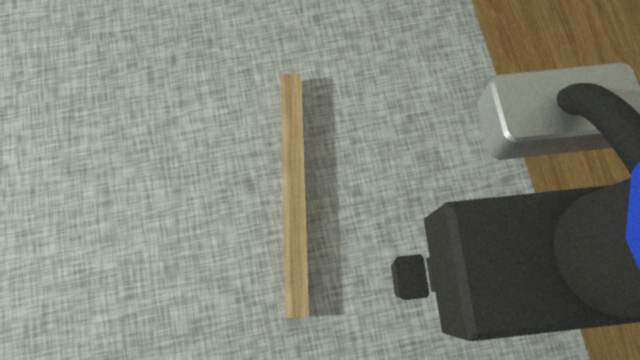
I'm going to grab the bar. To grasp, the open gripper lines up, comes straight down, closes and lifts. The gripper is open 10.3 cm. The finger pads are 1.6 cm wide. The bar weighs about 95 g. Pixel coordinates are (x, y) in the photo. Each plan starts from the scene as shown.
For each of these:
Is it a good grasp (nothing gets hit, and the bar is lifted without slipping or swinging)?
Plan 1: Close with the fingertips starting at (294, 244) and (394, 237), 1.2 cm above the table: No
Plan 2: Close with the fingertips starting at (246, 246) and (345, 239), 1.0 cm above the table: Yes
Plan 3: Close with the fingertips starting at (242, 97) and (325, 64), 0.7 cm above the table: No
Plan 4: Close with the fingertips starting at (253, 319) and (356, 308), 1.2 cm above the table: Yes
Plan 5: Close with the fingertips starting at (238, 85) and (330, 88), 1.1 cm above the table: Yes
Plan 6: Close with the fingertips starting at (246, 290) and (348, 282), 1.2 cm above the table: Yes
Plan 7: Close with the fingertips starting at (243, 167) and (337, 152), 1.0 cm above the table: Yes
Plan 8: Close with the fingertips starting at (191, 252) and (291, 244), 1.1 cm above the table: No
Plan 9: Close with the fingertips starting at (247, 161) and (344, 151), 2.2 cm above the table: Yes
